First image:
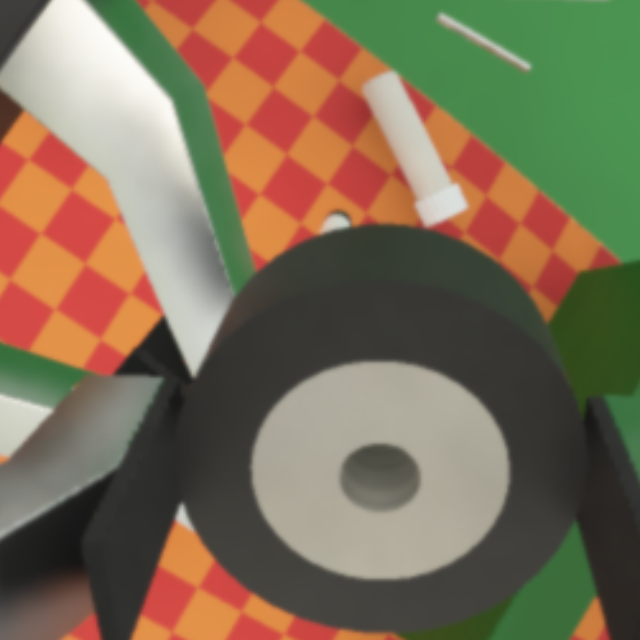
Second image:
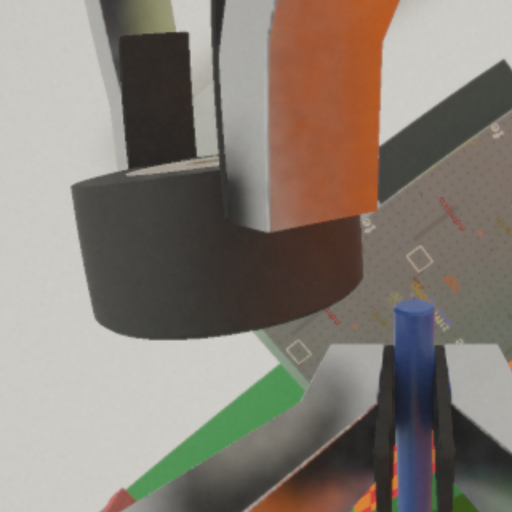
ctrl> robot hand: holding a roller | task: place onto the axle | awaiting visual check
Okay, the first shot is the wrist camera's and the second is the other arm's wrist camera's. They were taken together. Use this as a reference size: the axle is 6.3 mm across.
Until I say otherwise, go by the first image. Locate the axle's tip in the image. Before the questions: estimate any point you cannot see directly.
(238, 510)
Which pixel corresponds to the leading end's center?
(383, 391)
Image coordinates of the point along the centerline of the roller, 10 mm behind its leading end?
(382, 431)
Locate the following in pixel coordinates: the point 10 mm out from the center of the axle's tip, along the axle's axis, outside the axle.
(224, 554)
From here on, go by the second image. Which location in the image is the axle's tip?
(414, 305)
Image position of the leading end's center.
(227, 288)
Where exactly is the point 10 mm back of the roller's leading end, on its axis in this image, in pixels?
(219, 225)
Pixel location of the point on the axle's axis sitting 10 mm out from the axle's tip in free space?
(413, 241)
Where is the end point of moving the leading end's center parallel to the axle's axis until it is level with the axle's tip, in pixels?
(230, 307)
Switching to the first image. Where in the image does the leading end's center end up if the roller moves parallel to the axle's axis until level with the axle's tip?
(384, 379)
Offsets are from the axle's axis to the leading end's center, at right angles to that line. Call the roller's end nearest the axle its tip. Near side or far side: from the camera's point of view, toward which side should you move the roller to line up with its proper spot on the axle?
Far side
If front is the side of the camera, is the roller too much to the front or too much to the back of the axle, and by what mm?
Too much to the front, 25.0 mm.
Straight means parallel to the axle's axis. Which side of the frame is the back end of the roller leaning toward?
Right
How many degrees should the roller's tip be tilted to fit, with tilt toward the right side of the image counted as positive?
2°
